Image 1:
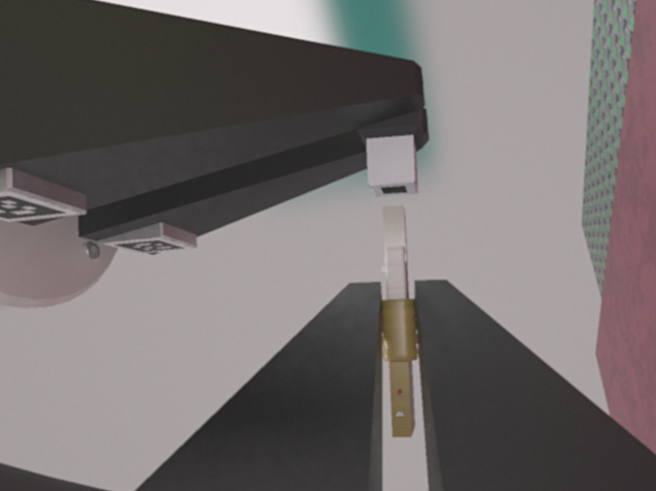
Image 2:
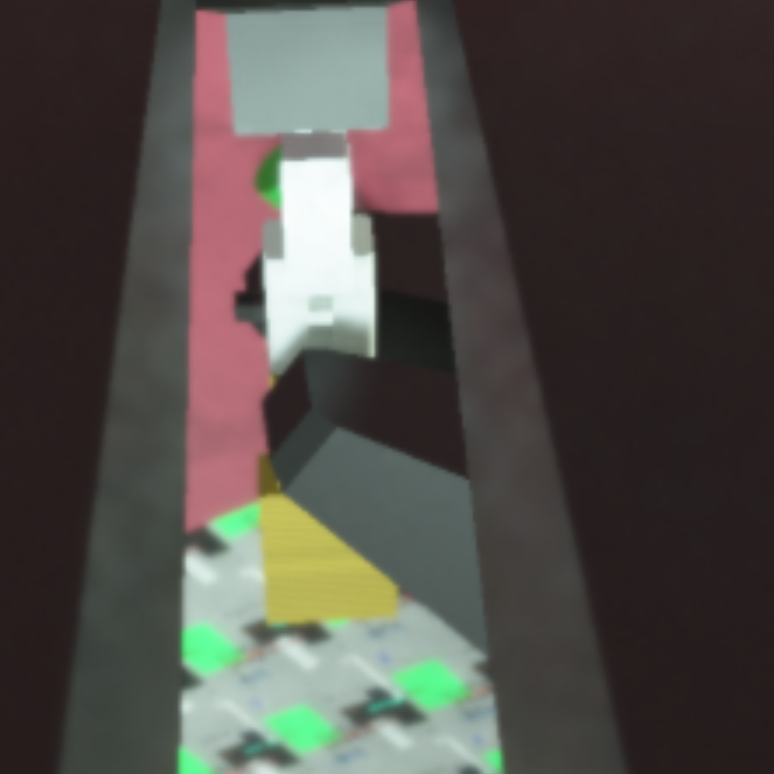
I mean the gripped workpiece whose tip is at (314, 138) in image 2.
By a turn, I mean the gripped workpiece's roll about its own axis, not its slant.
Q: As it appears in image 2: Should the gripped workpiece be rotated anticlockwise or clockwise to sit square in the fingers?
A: anticlockwise
